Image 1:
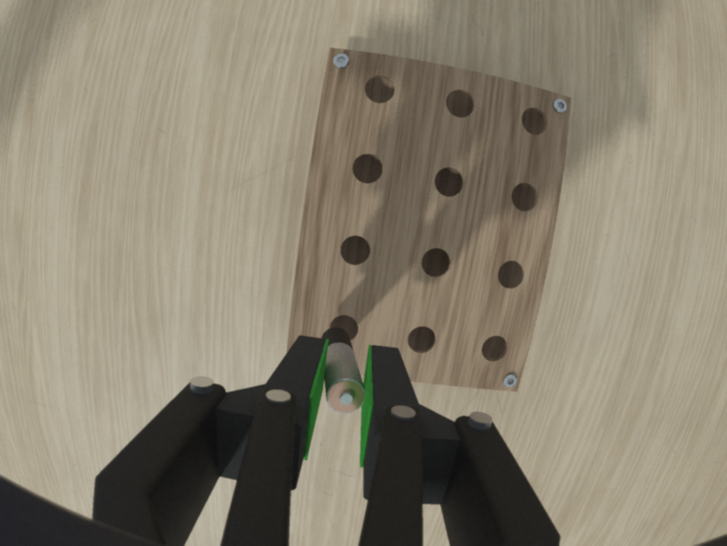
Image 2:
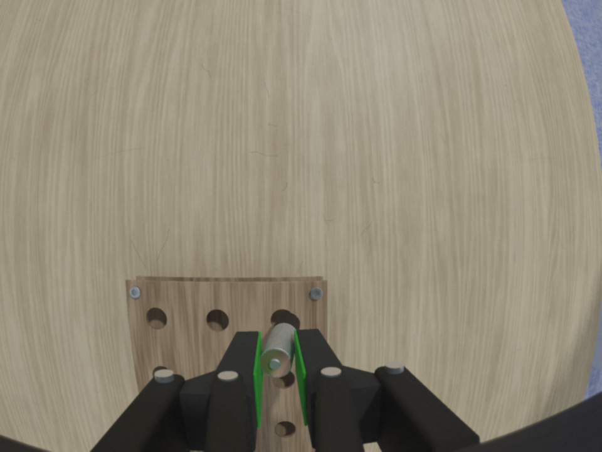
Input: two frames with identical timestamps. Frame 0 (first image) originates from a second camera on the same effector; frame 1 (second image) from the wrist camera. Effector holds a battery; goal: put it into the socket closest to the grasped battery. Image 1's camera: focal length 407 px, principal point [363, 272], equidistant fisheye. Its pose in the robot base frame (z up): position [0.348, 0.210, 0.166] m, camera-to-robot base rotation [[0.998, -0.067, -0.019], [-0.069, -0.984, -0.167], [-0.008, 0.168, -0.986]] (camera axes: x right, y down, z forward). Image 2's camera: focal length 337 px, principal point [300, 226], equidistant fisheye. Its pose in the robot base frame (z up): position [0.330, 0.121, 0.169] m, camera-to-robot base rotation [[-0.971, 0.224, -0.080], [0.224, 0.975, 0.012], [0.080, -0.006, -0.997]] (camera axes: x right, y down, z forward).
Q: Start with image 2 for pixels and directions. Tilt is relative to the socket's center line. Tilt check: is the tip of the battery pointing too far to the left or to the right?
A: right

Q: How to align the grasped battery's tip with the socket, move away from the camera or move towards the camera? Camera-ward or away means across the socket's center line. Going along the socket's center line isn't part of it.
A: Away

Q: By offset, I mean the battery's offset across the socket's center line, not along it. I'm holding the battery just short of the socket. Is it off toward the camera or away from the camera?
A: It's off toward the camera.

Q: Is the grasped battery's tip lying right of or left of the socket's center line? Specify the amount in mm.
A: 2 mm right

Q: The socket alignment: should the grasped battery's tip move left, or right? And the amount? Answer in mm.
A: 2 mm left
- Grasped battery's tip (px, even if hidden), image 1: [335, 340]
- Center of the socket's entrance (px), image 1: [343, 328]
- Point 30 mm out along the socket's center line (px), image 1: [338, 357]
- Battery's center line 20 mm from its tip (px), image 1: [339, 361]
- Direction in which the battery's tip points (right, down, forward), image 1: [-0.13, -0.18, 0.98]
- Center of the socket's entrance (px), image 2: [282, 320]
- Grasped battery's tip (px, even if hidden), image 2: [288, 323]
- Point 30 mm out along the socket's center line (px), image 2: [284, 341]
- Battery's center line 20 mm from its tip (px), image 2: [283, 338]
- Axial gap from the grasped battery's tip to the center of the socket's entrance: 11 mm
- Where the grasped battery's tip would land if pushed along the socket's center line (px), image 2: [287, 317]
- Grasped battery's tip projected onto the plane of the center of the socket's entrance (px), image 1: [337, 331]
